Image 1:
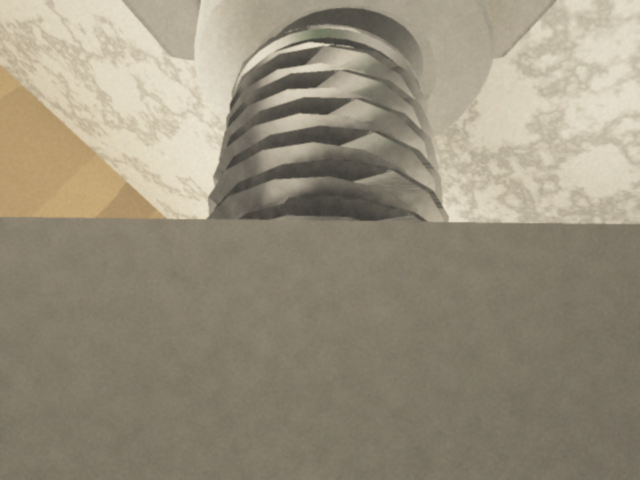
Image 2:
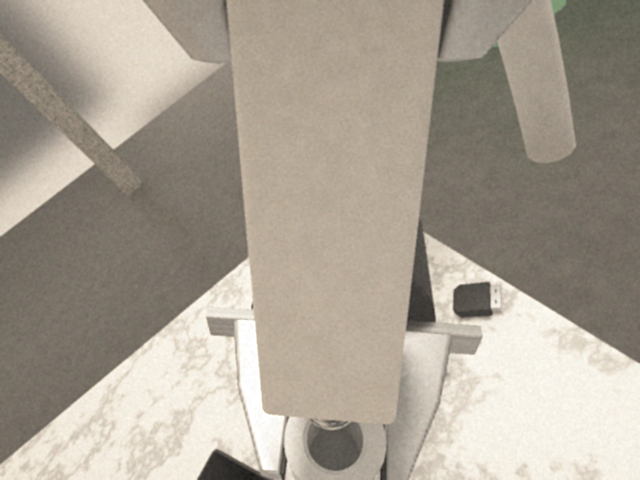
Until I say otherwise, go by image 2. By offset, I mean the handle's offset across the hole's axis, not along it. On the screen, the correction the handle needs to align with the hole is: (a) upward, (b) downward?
(b) downward
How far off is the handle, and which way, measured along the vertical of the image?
7 mm toward the top
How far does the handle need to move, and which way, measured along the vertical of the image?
7 mm toward the bottom
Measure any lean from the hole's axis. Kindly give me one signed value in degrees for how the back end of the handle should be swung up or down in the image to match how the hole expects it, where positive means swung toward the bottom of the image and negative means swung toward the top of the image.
+11°
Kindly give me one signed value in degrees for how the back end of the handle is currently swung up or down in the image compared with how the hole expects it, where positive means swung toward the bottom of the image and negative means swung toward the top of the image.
-11°
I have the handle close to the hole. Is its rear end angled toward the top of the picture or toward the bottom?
Top
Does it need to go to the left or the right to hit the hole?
right
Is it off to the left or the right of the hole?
left
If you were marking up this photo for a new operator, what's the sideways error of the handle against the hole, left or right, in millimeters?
Left, 1 mm
